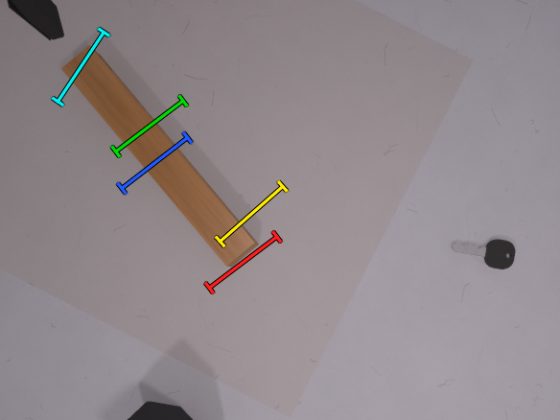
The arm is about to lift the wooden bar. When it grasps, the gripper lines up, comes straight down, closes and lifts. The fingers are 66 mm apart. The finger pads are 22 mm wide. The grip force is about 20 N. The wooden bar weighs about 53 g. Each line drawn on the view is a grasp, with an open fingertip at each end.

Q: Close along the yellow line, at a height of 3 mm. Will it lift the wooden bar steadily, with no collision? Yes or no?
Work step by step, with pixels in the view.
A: Open fingertips: [220, 241] and [282, 186]
Way in: a finger hits the wooden bar at [224, 250].
Answer: No
